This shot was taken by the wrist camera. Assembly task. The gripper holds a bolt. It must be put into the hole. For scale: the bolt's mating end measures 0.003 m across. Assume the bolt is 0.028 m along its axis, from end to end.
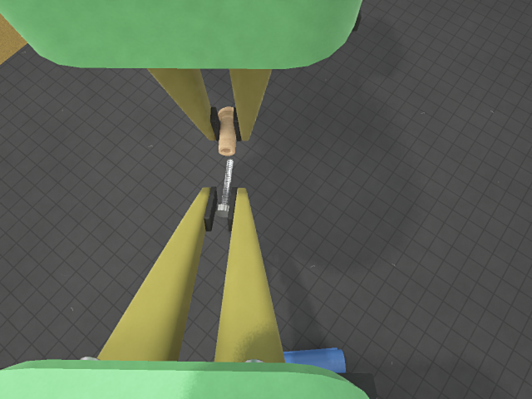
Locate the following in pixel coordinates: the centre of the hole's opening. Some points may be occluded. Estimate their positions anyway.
[226, 151]

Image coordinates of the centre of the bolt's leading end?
[230, 160]

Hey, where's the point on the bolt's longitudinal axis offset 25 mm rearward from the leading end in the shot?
[223, 208]

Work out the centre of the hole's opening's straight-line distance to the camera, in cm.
17.5 cm

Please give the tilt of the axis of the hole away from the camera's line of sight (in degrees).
58 degrees

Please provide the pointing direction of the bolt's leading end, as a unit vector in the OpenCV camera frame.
[0.07, -0.88, 0.48]

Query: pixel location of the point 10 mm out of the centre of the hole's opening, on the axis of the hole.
[225, 169]

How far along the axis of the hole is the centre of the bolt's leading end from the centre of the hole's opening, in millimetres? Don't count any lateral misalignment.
8 mm

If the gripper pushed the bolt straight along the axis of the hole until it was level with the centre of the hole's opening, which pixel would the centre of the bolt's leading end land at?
[231, 146]

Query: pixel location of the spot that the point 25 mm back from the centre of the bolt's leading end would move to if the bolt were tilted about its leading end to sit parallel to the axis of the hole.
[227, 210]

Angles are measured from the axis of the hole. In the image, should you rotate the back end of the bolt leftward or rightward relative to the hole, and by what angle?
Rightward, 4°

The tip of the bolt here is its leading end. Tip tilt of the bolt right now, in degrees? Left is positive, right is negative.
-4°

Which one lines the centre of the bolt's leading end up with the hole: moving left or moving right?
left

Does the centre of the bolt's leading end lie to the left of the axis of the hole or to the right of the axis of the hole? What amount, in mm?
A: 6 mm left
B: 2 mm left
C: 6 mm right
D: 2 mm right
D

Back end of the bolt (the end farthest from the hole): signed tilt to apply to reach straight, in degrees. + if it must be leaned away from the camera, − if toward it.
4°

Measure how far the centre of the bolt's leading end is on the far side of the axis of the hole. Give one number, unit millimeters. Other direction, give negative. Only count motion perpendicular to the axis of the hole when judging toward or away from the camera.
-4

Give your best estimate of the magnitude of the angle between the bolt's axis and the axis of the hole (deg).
5 degrees
